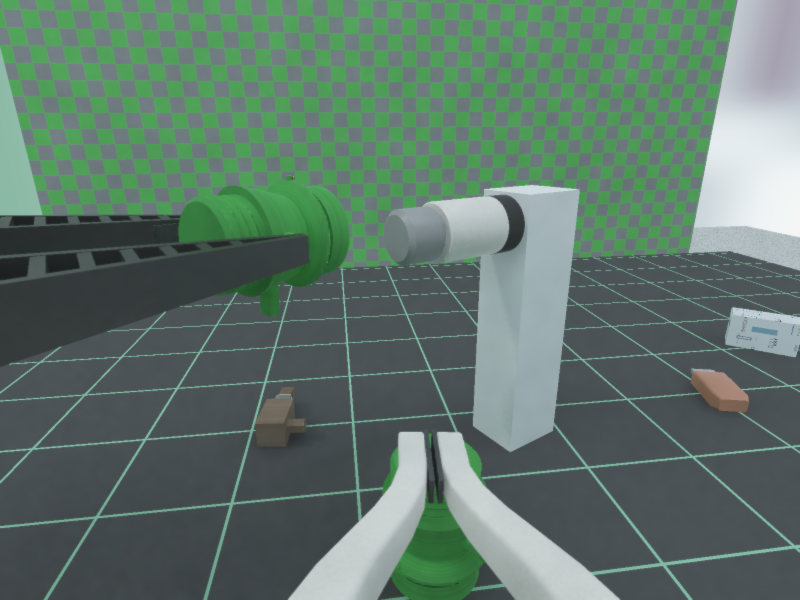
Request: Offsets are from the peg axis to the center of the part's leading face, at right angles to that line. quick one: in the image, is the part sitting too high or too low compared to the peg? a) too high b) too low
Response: a

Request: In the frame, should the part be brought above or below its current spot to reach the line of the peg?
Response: Below

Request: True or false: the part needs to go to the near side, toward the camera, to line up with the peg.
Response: True

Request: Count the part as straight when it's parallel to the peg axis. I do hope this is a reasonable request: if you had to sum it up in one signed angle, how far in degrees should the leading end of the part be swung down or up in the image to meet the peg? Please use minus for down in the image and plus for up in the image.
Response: -2°

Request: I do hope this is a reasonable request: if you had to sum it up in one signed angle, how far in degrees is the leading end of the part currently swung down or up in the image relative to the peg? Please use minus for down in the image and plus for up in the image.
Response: +2°

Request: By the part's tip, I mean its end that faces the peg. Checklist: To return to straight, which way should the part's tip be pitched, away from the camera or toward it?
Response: The tip should be pitched 18° toward the camera.

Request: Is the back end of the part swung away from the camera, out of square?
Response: No
